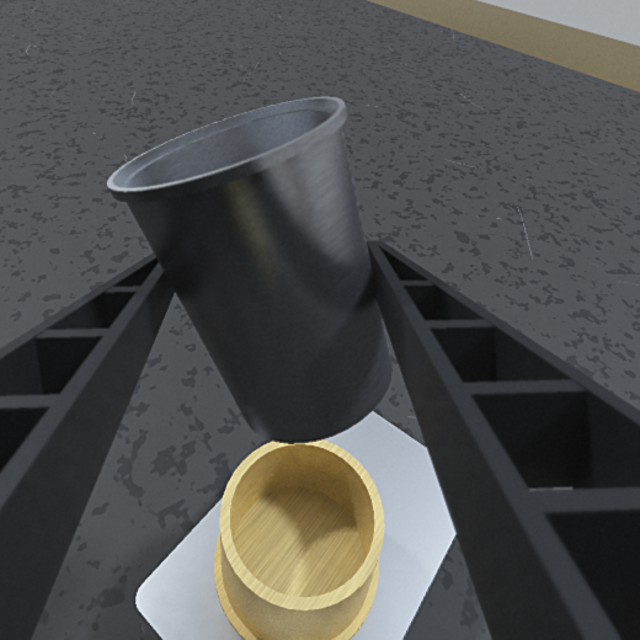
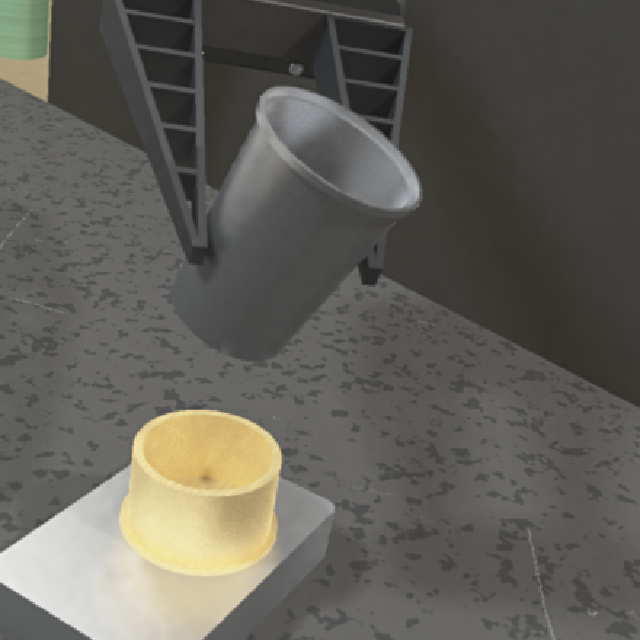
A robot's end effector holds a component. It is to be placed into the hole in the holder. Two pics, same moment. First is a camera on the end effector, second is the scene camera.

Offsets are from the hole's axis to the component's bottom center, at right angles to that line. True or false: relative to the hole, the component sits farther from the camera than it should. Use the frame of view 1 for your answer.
True

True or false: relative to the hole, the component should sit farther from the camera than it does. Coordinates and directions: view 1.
False

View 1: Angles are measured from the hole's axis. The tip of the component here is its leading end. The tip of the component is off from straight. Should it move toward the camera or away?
away

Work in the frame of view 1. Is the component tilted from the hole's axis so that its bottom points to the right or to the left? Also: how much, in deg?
22° right

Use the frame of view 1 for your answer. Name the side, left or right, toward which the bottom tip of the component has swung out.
right

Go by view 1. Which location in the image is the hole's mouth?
(302, 511)

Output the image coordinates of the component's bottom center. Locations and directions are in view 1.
(315, 380)

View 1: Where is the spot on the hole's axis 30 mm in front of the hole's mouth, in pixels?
(311, 444)

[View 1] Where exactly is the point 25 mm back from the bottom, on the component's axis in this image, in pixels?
(280, 284)

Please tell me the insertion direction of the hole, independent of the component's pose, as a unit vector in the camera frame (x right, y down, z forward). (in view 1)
[-0.07, 0.84, 0.54]

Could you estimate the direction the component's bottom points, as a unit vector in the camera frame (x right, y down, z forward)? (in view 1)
[0.29, 0.90, 0.33]

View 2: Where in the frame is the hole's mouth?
(208, 450)

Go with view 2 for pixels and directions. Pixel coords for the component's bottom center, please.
(228, 313)

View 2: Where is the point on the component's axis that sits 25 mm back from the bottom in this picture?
(275, 244)

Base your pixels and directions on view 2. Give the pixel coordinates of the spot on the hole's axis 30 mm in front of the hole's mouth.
(219, 359)

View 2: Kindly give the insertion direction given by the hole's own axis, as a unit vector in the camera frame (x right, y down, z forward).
[-0.13, 0.90, 0.43]

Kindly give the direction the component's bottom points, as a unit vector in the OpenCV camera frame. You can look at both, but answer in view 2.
[-0.50, 0.70, 0.52]

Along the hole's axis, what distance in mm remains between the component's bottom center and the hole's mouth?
46.6 mm

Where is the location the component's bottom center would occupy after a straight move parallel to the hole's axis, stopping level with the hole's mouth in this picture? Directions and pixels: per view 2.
(209, 459)

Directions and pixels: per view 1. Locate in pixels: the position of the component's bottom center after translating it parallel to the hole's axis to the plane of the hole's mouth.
(301, 493)
